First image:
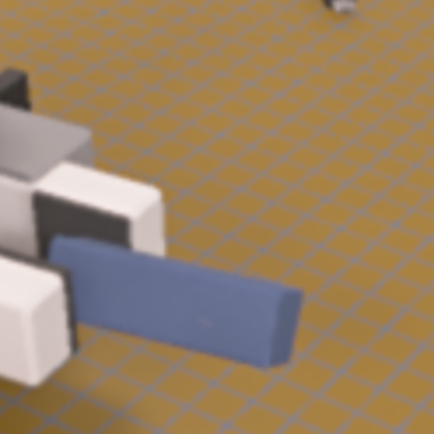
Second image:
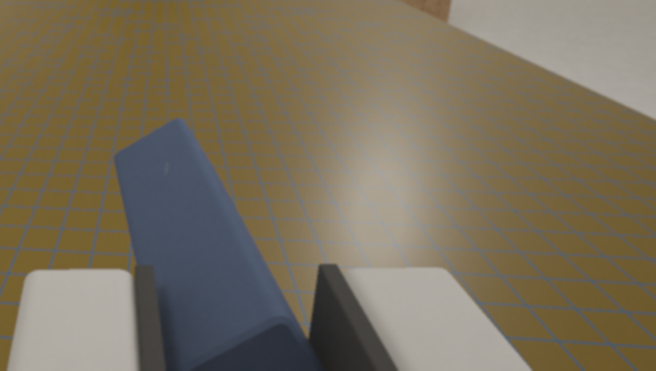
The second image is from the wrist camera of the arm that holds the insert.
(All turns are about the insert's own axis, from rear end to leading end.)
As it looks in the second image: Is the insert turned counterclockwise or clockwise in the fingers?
Counterclockwise

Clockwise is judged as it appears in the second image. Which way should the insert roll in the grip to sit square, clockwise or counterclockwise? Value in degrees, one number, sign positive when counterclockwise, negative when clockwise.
-31

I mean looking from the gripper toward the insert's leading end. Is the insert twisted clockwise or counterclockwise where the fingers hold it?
Counterclockwise
